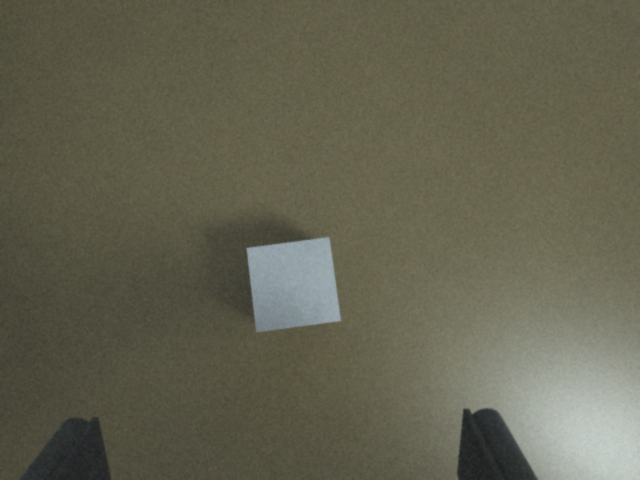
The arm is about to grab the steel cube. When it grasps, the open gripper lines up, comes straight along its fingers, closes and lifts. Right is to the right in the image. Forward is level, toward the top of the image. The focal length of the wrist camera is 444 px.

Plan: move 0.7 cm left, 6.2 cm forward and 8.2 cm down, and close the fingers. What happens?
It's held firmly, and lifts cleanly.

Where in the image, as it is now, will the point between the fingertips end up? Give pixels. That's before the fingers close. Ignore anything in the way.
[283, 242]

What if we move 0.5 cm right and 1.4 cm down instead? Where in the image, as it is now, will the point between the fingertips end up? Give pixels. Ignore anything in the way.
[303, 429]

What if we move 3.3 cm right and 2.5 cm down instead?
[395, 418]

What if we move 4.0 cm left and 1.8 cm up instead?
[90, 474]

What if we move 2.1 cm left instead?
[200, 445]

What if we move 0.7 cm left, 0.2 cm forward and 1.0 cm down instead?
[260, 427]

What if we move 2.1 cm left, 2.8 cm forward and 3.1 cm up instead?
[163, 351]

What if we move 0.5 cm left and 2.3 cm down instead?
[273, 421]
